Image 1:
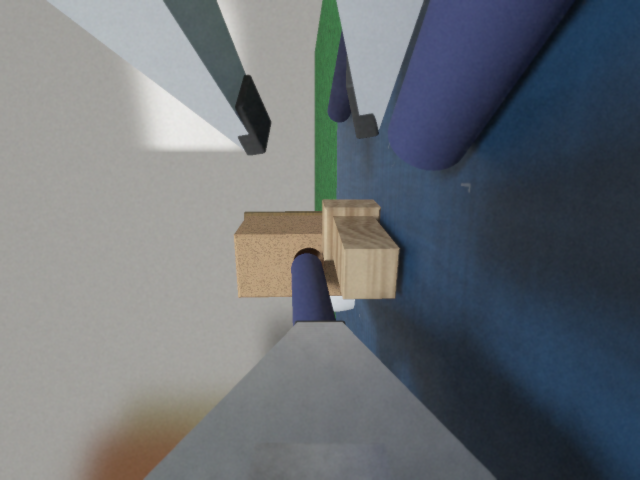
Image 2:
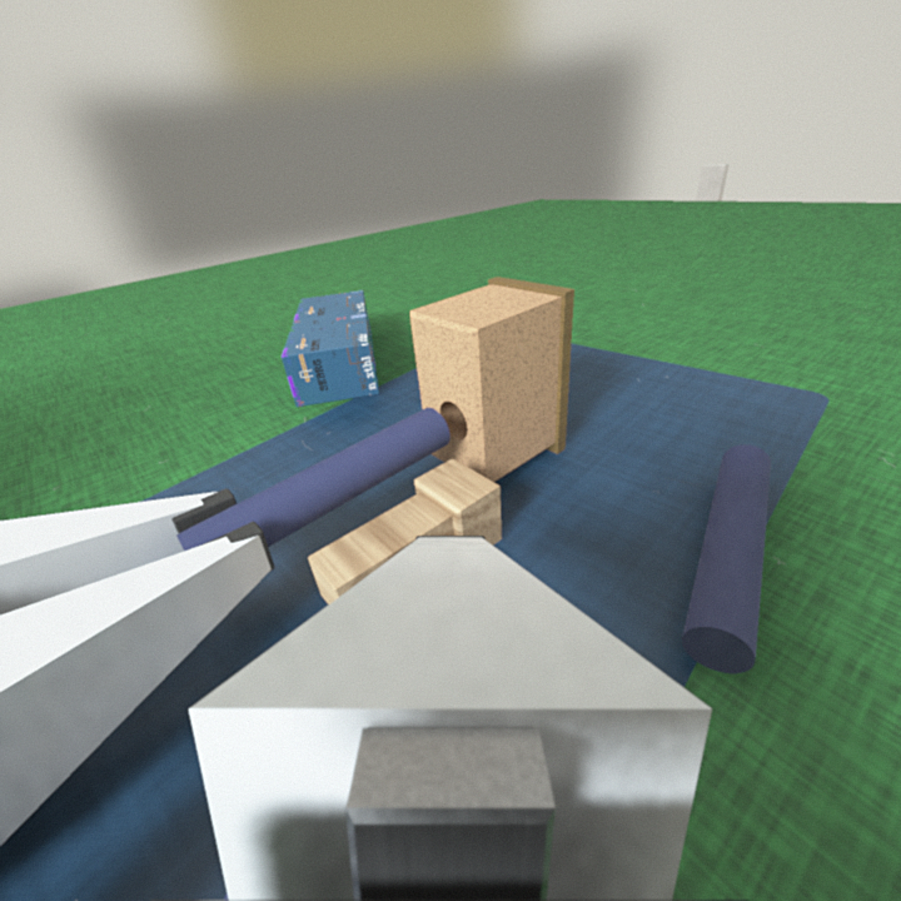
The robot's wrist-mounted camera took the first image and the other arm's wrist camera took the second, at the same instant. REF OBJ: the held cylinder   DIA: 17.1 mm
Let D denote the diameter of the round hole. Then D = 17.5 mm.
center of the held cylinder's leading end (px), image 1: x=306, y=268
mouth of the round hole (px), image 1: x=308, y=262
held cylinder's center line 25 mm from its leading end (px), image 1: x=309, y=288
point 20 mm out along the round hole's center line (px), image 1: x=309, y=275
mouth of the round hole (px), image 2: x=453, y=420
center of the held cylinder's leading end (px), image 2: x=436, y=426
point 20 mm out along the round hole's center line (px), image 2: x=415, y=440
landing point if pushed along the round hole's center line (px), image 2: x=452, y=418
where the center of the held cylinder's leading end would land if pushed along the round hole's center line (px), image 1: x=306, y=262
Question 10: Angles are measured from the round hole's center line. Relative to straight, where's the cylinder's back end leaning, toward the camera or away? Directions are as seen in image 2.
It's leaning away from the camera.
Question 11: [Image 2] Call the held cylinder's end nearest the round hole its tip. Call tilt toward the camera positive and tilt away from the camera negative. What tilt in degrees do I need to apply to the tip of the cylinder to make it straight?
-3°
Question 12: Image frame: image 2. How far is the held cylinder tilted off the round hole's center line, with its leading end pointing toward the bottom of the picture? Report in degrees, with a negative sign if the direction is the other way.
-1
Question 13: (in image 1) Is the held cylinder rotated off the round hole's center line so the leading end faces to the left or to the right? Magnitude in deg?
3° left
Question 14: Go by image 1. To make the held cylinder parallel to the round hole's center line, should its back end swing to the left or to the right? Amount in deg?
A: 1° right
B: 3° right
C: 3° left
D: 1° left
C
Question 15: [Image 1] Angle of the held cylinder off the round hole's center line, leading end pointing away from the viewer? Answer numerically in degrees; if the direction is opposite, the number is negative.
-1
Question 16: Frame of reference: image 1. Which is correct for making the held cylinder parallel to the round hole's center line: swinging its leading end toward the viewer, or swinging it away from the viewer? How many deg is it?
1° away
